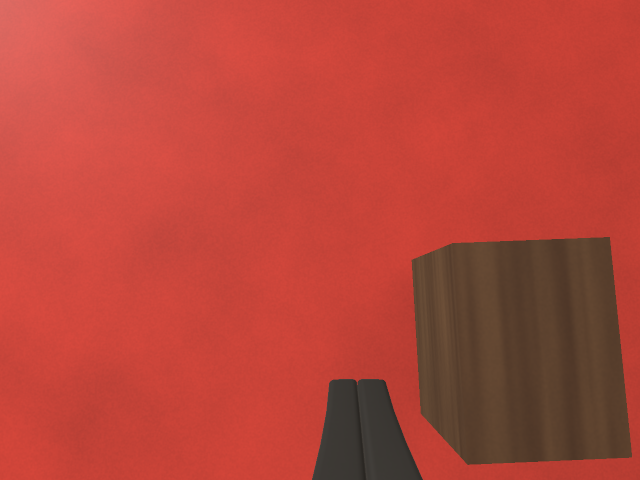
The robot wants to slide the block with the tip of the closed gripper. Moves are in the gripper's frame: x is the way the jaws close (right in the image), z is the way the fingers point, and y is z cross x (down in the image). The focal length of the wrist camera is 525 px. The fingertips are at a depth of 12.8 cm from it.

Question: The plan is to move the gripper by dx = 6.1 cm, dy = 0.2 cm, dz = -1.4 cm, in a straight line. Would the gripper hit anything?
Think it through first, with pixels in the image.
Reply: Path of the gripper's tip: [356, 388] to [633, 440]
Height above the table: 3.2 cm to 4.3 cm
After 1.3 cm, a finger hits the block at [469, 464].
Answer: Yes.

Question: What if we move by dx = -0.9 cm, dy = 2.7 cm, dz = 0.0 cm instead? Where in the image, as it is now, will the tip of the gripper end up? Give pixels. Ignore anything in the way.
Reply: [320, 463]

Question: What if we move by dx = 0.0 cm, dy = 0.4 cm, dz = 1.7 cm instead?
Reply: [351, 352]

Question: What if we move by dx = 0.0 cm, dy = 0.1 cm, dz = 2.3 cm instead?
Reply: [350, 332]
